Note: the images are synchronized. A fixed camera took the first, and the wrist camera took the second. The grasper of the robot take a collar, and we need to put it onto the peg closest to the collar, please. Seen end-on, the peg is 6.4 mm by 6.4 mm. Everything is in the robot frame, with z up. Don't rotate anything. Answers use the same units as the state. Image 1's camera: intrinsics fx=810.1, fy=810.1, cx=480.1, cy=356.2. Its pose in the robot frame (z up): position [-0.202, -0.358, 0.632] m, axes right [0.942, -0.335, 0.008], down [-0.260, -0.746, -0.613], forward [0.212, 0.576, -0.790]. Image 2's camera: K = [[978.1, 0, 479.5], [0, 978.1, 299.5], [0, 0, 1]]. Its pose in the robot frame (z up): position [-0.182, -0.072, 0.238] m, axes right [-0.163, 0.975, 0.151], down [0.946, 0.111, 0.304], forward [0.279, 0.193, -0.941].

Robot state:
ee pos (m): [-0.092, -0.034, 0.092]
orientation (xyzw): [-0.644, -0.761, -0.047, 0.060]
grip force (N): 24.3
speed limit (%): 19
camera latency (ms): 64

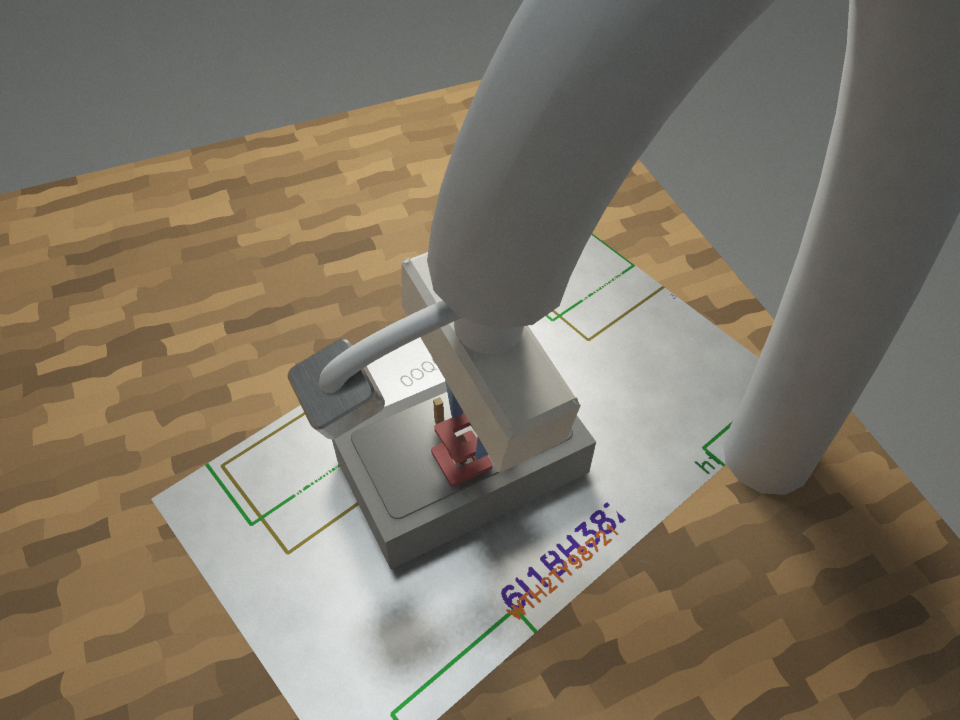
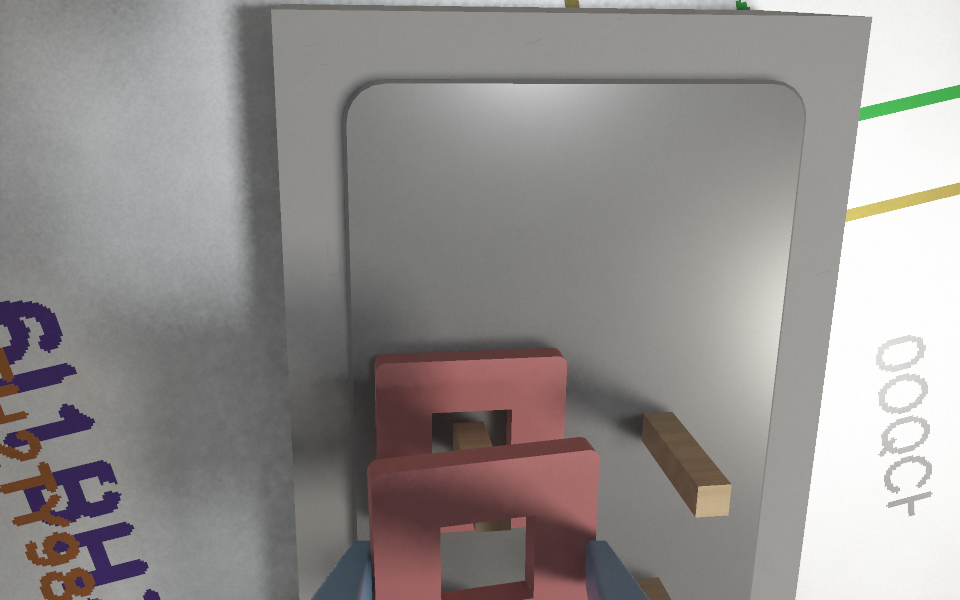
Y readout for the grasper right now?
-0.034 m
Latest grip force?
24.3 N
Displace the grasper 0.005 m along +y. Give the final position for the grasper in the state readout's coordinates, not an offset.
[-0.092, -0.029, 0.092]
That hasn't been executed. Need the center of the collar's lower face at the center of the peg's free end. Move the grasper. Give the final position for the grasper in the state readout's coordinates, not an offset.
[-0.096, -0.031, 0.087]
